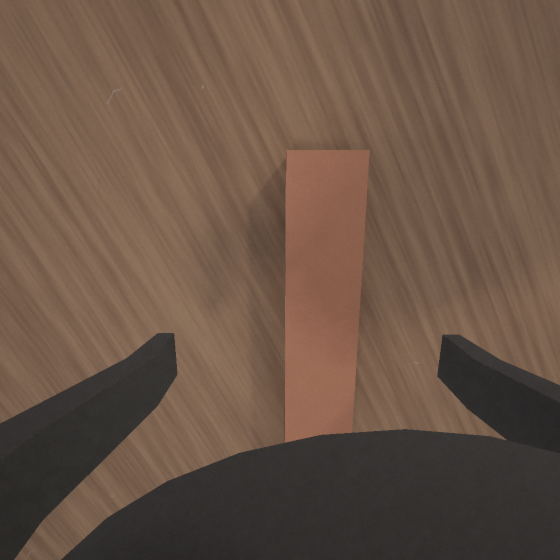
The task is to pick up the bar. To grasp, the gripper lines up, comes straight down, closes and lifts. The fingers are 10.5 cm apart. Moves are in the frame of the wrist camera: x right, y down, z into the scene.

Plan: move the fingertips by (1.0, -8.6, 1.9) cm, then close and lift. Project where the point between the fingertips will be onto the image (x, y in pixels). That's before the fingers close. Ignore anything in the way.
(325, 159)

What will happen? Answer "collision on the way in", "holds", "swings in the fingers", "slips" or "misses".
holds

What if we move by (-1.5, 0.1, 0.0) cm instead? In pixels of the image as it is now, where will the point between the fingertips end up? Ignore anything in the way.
(270, 358)

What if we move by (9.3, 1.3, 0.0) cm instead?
(542, 386)

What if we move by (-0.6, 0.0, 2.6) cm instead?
(290, 342)

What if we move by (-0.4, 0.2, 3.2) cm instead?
(294, 343)

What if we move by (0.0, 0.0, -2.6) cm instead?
(314, 375)

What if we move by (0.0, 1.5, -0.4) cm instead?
(308, 395)

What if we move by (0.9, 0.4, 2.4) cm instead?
(322, 350)

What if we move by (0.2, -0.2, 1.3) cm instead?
(308, 342)
